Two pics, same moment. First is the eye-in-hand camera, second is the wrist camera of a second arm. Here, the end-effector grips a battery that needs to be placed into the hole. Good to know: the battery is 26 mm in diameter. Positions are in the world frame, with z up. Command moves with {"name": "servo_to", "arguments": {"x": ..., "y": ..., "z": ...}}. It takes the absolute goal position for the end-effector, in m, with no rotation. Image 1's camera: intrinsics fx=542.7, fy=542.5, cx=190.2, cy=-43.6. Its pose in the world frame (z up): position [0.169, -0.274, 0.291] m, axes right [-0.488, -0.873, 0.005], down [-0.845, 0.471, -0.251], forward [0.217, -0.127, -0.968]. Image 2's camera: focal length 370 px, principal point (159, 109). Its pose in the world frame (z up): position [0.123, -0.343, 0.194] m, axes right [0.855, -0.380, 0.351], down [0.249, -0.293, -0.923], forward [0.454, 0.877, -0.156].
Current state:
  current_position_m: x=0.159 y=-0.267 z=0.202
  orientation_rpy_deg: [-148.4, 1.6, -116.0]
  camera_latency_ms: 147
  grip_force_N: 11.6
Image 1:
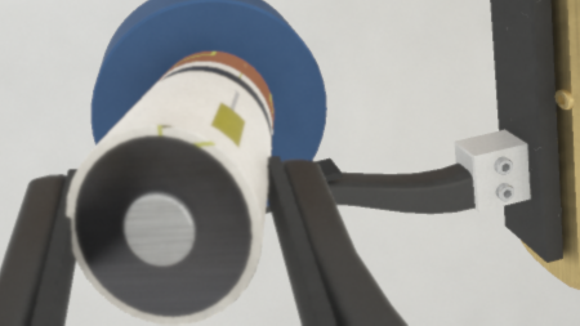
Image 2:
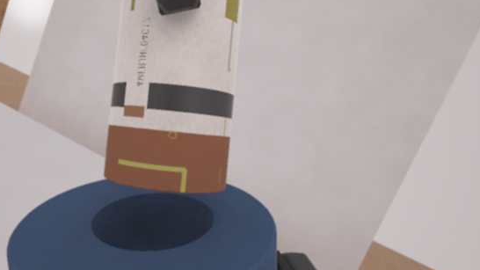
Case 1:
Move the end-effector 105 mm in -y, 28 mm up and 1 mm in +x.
{"name": "servo_to", "arguments": {"x": 0.160, "y": -0.372, "z": 0.230}}
